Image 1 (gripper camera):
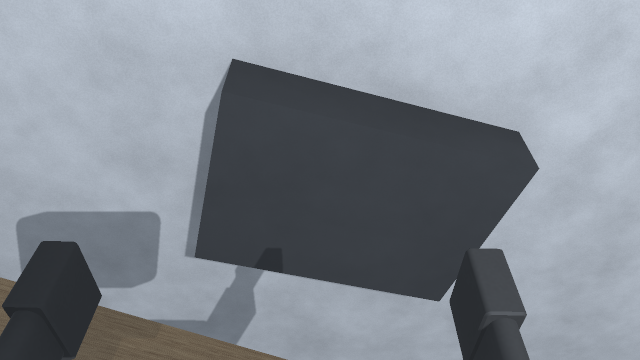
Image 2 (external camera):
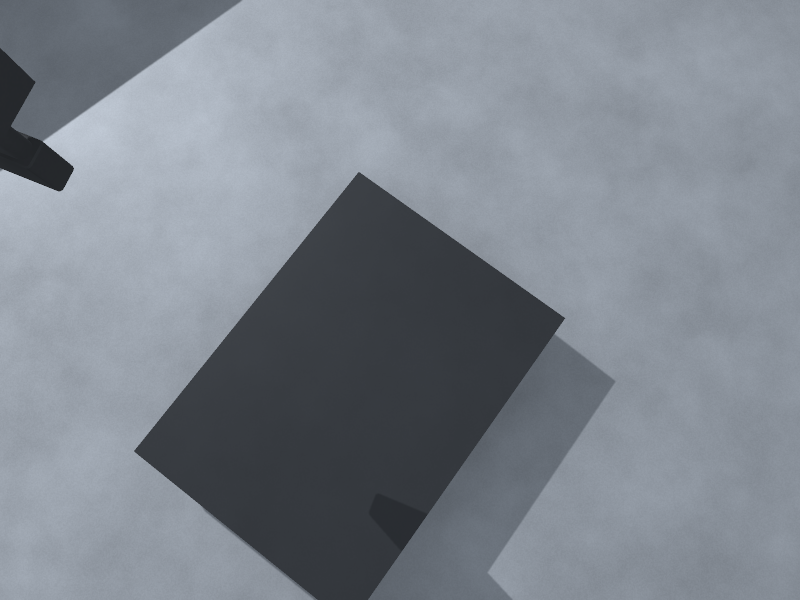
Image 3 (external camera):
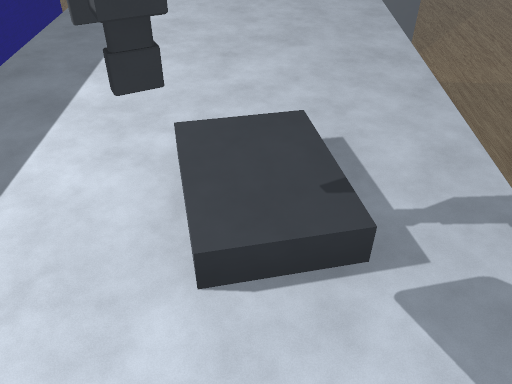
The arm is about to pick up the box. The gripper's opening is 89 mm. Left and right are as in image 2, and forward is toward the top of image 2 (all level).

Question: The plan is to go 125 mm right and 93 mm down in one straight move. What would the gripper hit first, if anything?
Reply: Nothing
